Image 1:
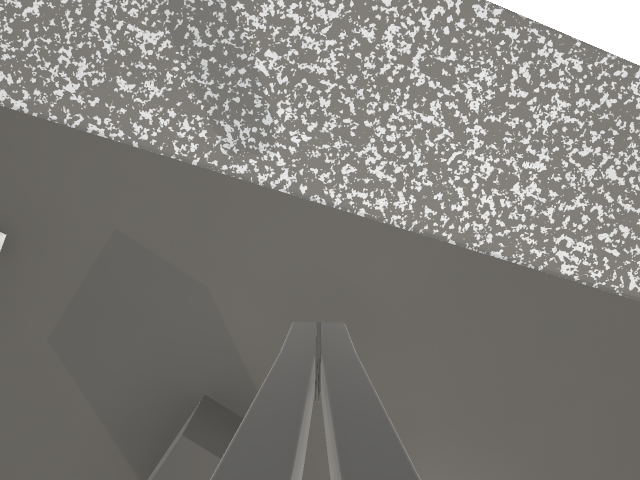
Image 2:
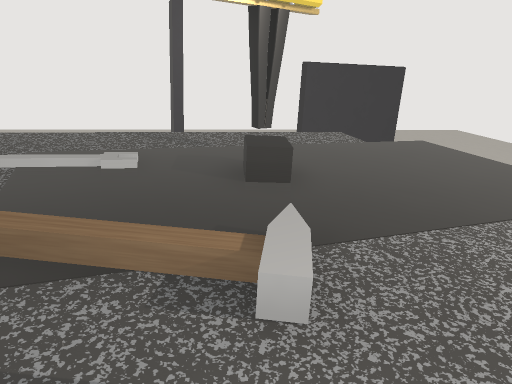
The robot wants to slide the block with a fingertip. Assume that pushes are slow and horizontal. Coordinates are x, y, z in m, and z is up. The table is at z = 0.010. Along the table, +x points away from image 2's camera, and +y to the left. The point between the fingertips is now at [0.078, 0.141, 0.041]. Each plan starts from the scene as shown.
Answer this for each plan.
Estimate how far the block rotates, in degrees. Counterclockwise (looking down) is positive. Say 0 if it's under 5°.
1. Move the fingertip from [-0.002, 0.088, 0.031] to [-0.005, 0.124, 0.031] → 0
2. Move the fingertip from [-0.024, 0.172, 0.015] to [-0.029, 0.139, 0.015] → 42
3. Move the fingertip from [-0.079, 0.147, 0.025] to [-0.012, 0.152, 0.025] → -28
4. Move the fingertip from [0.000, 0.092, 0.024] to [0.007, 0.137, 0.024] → 40
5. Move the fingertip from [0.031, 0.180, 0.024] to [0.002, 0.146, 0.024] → -8
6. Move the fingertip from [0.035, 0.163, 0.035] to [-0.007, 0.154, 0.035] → 34
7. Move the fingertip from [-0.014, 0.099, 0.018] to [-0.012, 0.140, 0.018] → -42
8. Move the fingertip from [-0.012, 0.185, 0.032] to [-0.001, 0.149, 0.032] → -19
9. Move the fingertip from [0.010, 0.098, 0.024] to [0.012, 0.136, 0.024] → 43
